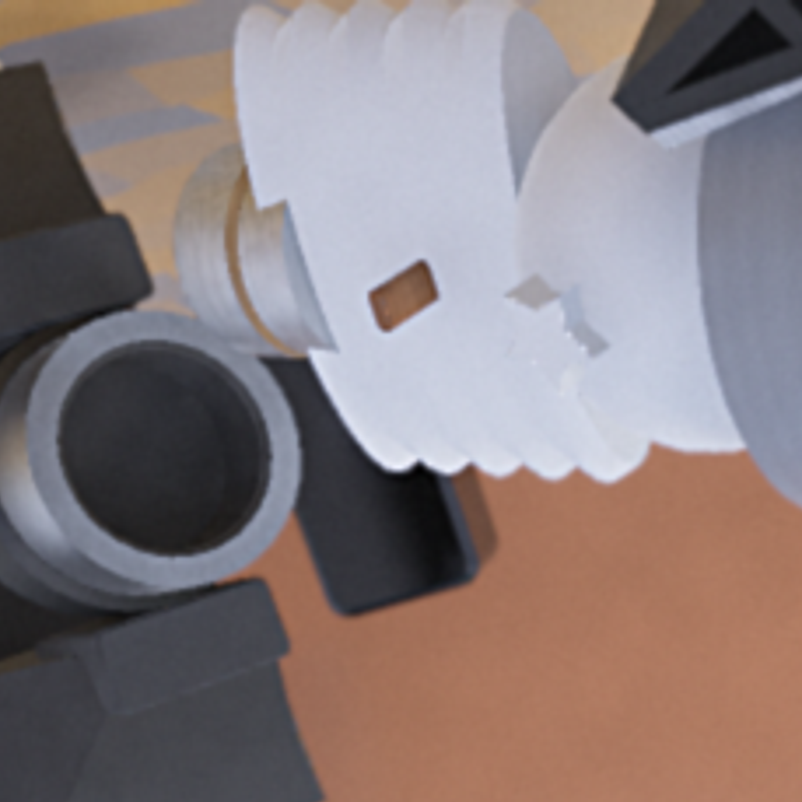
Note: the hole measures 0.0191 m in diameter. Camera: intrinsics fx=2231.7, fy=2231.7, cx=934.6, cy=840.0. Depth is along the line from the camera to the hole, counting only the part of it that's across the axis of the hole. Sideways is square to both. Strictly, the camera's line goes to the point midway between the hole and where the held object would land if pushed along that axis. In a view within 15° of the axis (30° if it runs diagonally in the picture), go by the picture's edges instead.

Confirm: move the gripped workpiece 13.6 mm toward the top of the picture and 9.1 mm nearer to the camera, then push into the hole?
Not yet. That move goes the wrong way. Tilt the gripped workpiece's back end 16° toward the top of the picture and 19° nearer to the camera, pivoting on its tip. Move the gripped workpiece 13.6 mm toward the bottom of the picture and 9.1 mm nearer to the camera. Then guide it straight in.
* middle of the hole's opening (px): [167, 449]
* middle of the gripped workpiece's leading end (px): [248, 250]
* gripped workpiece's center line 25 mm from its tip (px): [464, 249]
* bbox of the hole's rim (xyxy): [65, 349, 264, 548]
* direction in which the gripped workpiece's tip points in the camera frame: [-0.88, -0.12, 0.46]
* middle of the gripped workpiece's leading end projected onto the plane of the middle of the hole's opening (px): [184, 281]
